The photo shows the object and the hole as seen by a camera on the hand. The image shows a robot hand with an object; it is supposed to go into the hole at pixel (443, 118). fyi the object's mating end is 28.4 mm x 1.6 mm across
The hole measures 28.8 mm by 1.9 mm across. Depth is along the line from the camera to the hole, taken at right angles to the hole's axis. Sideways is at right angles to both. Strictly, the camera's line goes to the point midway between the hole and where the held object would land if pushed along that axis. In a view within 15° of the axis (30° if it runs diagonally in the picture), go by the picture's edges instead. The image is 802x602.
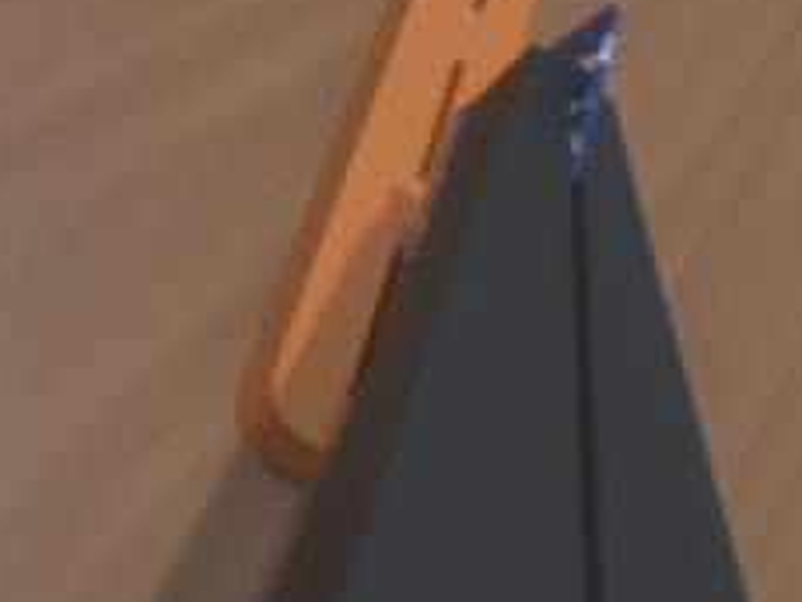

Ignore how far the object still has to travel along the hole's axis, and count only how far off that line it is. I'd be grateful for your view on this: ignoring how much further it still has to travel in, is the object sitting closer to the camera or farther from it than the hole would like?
closer
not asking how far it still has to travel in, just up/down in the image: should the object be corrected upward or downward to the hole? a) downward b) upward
b
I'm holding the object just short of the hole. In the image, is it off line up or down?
down
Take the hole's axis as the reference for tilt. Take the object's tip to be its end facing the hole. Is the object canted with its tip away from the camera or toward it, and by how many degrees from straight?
Tip away from the camera, 3°
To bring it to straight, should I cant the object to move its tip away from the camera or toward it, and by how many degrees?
Tip toward the camera, 3°
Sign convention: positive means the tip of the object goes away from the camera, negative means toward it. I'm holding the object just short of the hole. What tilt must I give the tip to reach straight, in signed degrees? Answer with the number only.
-3
